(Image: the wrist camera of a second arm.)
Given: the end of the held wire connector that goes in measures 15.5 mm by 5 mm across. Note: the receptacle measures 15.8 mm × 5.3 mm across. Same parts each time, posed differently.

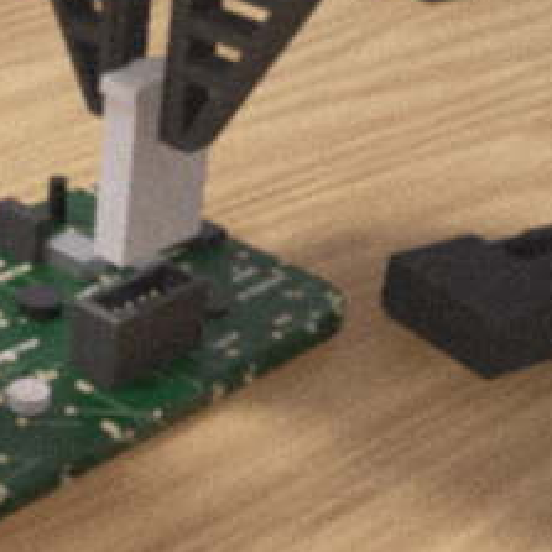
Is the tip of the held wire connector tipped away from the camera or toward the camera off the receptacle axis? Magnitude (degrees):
0°
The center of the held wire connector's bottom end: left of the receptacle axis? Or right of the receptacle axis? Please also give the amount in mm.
0 mm
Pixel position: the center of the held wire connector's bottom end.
(147, 244)
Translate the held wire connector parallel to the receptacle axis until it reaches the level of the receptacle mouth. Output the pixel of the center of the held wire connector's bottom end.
(143, 288)

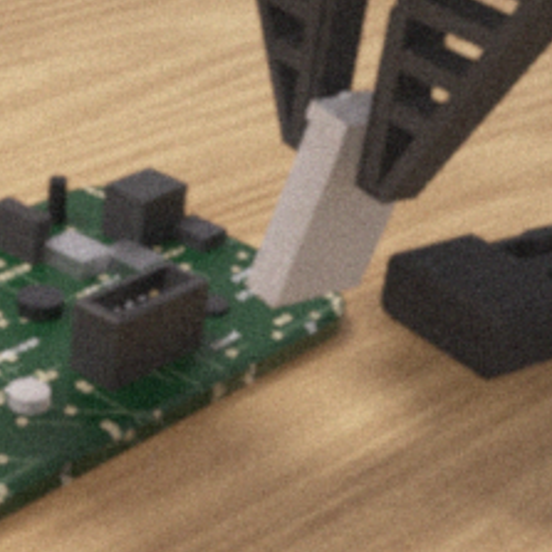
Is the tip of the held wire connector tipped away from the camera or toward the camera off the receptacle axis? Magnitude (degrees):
away, 2°
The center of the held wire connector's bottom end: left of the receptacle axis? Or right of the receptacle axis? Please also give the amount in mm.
right, 20 mm
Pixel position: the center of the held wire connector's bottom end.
(302, 287)
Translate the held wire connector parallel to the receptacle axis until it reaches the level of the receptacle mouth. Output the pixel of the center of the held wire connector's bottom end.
(289, 368)

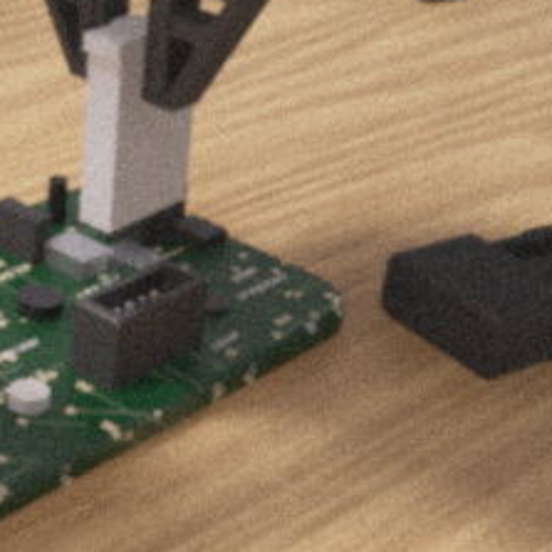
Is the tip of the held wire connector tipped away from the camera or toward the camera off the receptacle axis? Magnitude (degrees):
toward, 1°
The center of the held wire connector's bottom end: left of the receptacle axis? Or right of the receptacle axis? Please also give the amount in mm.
left, 2 mm
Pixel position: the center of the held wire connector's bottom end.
(133, 210)
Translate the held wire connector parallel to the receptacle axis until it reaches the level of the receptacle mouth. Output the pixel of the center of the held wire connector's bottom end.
(125, 295)

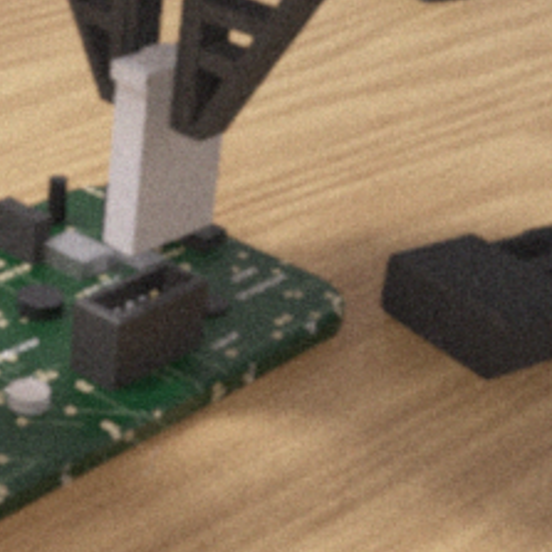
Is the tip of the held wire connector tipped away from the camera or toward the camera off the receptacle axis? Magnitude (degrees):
0°
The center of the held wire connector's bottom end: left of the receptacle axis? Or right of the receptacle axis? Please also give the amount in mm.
right, 1 mm
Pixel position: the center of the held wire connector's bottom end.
(158, 234)
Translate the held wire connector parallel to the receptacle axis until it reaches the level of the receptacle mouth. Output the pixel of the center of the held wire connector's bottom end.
(152, 295)

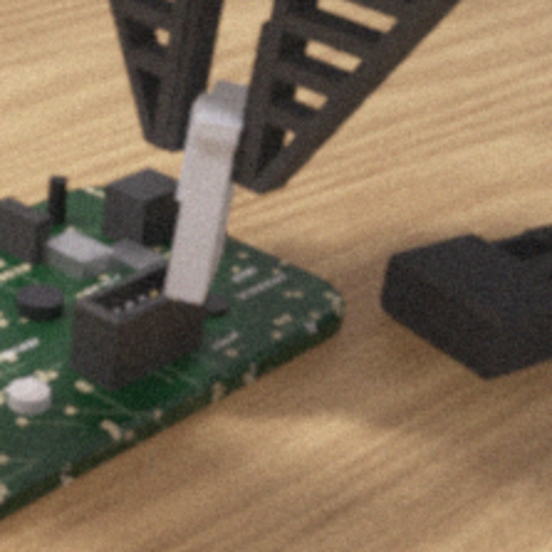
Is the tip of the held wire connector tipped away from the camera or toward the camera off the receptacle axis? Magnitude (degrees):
toward, 3°
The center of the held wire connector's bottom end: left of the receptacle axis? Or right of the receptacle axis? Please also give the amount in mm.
right, 7 mm
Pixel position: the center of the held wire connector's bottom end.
(192, 277)
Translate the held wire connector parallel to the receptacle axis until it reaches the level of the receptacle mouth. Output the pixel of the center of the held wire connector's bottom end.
(191, 293)

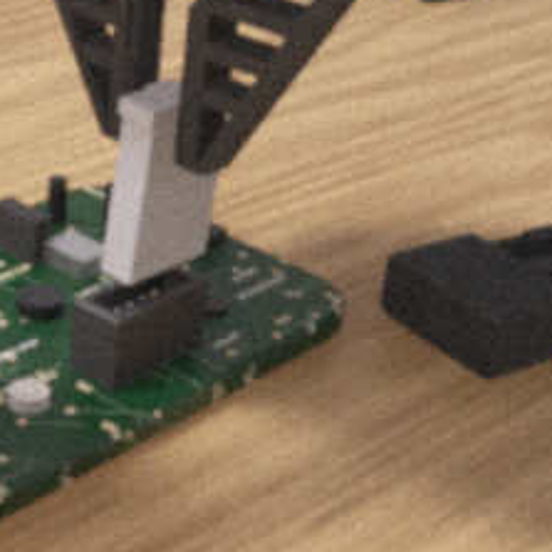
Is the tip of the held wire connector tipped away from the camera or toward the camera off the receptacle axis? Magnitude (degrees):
0°
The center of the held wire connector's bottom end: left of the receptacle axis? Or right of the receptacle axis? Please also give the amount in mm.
right, 1 mm
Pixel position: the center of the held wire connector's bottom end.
(153, 263)
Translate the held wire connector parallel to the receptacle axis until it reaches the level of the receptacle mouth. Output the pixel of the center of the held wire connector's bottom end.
(151, 285)

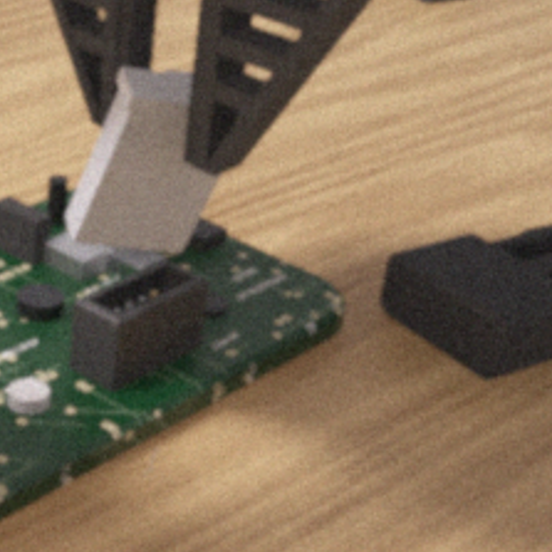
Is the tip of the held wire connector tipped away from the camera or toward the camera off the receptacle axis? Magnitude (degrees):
away, 14°
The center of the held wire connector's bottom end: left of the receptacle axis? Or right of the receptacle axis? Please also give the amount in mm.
left, 3 mm
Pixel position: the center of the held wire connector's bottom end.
(122, 236)
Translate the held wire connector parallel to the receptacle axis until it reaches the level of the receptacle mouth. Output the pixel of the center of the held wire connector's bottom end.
(118, 289)
